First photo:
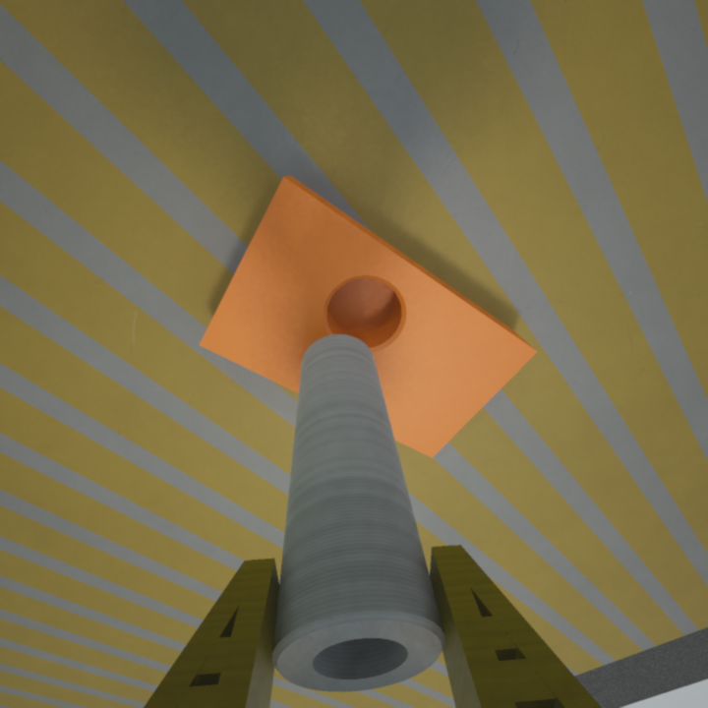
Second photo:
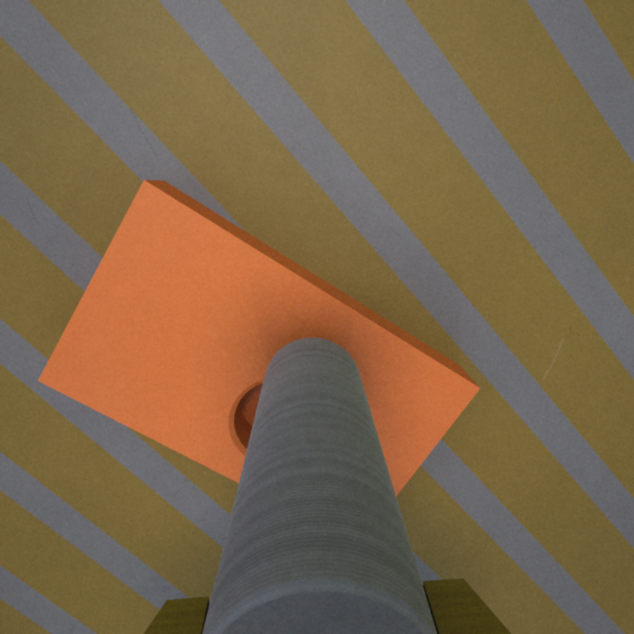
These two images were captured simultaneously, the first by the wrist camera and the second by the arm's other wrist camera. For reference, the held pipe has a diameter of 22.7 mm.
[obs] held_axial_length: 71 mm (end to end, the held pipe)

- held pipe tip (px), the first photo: [338, 367]
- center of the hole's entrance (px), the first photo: [364, 316]
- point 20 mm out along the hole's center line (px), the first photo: [371, 346]
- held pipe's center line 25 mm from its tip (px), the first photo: [342, 421]
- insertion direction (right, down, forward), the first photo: [-0.05, -0.47, 0.88]
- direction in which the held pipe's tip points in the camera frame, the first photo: [-0.08, -0.50, 0.86]
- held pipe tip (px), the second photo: [312, 383]
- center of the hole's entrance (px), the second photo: [279, 424]
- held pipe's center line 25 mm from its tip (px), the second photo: [313, 435]
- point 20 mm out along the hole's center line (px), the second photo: [276, 469]
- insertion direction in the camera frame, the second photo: [-0.05, -0.27, 0.96]
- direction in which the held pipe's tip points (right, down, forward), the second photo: [-0.02, -0.24, 0.97]
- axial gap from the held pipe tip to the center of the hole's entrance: 7 mm
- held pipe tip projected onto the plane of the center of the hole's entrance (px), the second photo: [311, 372]
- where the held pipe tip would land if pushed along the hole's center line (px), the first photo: [338, 357]
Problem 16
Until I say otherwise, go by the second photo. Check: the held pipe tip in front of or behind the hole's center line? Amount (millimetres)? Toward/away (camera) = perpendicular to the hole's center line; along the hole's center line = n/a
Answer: 14 mm in front
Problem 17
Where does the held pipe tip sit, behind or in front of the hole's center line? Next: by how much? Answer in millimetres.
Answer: 14 mm in front
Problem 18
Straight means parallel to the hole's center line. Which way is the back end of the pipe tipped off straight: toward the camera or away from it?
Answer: The back end is tipped toward the camera.
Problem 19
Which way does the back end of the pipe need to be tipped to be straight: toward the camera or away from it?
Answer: The back end needs to be tipped away from the camera.
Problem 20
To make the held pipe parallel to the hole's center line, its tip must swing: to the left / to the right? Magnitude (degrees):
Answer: 2 degrees left
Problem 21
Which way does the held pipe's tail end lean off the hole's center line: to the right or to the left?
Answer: left
